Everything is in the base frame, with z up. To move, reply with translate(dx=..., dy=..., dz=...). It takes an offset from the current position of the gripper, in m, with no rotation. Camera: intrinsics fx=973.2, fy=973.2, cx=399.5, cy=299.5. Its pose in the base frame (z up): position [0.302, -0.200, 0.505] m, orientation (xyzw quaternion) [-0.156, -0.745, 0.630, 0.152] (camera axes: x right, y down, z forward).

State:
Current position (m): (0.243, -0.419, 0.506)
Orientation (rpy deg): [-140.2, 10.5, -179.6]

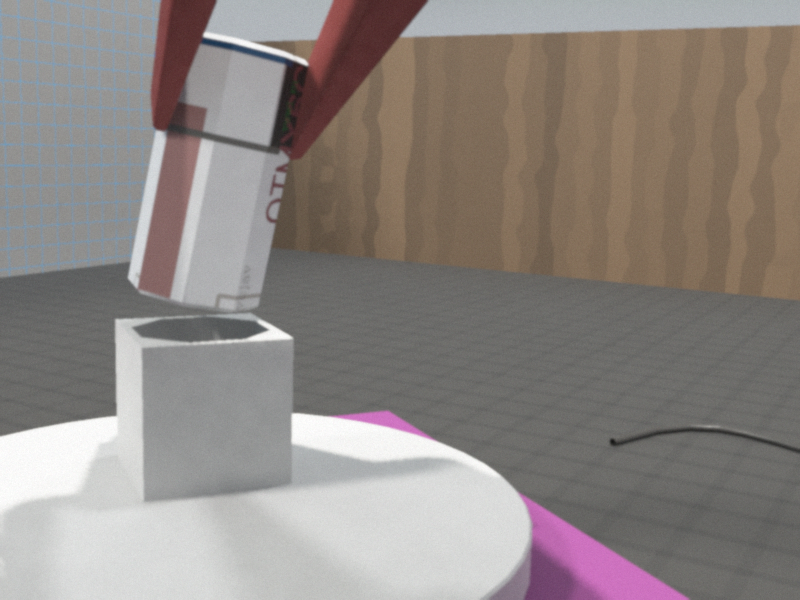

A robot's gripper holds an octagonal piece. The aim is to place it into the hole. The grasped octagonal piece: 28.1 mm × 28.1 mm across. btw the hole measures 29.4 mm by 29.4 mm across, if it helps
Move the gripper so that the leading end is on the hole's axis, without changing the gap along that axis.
translate(dx=-0.001, dy=0.004, dz=0.000)

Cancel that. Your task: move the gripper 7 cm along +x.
translate(dx=0.070, dy=0.000, dz=0.000)
